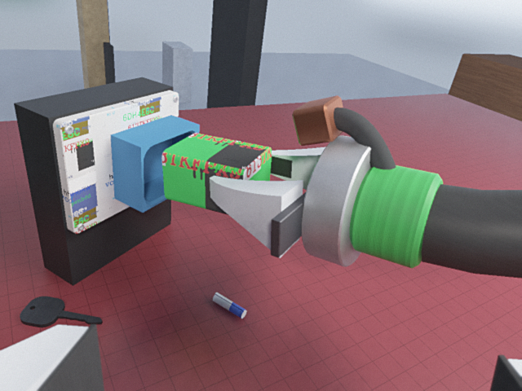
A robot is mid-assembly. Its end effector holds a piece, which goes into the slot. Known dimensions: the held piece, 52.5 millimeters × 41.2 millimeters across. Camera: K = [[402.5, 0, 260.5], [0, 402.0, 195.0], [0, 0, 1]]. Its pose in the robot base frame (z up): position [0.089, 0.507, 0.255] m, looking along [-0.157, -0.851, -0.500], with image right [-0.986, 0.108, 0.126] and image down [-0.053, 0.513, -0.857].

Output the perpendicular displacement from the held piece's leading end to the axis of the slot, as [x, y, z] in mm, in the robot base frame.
[-0.3, -0.3, -5.9]

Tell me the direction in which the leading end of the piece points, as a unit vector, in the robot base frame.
[0.87, -0.48, -0.09]

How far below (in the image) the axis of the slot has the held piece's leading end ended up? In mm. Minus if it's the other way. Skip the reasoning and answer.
-5

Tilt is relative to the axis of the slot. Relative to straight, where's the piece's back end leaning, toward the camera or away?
It's leaning away from the camera.

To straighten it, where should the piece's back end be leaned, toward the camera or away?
It should be leaned toward the camera.

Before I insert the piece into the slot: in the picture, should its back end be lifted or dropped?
Dropped

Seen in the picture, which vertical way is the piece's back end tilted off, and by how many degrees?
Up, 9°

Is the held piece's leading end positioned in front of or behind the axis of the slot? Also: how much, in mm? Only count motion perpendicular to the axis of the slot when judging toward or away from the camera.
4 mm in front

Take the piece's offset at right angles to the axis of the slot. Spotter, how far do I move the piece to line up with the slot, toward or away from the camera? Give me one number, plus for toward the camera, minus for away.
-4 mm

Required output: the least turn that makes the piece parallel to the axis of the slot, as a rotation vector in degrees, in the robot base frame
[-3, -4, -8]

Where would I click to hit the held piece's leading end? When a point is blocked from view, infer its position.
(181, 164)

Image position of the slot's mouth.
(172, 167)

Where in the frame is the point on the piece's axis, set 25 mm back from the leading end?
(208, 170)

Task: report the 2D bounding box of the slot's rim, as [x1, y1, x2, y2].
[145, 130, 196, 206]

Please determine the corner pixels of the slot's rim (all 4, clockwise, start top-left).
(145, 150), (196, 130), (193, 180), (146, 206)

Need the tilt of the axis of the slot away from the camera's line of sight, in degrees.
54

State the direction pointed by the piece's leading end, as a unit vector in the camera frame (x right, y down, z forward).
[-0.92, -0.22, 0.32]

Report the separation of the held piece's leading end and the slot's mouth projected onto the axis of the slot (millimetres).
10

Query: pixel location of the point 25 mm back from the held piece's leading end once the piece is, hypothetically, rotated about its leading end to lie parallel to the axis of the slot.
(206, 175)

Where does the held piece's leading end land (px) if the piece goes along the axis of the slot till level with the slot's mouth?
(171, 160)
